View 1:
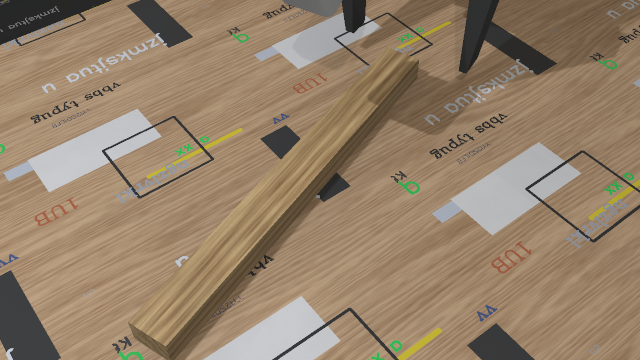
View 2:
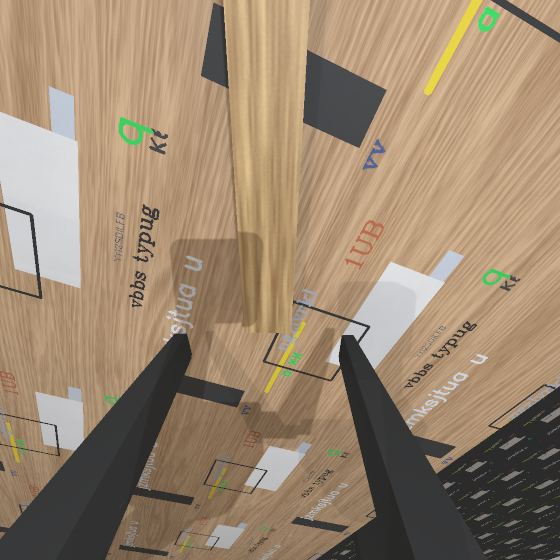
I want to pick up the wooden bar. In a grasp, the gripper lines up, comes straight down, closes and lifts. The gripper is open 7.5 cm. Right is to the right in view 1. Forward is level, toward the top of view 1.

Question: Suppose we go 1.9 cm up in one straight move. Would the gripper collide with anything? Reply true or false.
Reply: false
